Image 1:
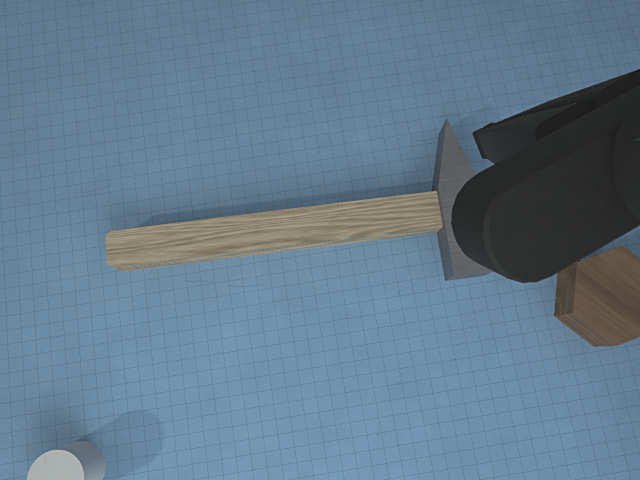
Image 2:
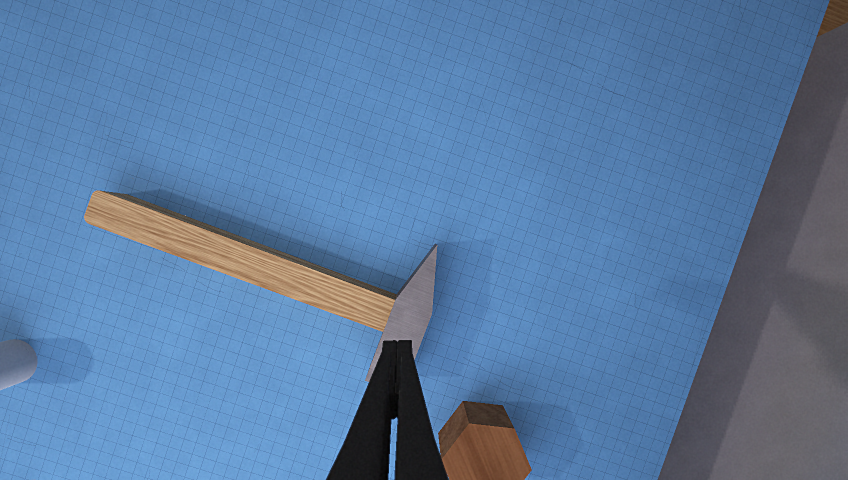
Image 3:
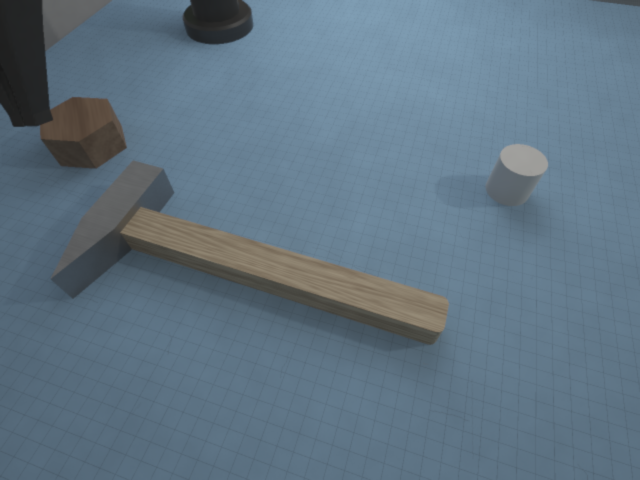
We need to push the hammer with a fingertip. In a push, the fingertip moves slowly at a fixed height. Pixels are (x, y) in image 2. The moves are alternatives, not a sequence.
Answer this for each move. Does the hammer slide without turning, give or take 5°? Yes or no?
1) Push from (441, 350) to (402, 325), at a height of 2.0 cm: Yes
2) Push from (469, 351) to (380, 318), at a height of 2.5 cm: Yes
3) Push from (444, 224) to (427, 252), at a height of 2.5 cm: Yes
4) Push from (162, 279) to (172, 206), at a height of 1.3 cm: No
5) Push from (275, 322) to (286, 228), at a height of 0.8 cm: No
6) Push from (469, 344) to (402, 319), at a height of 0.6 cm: Yes
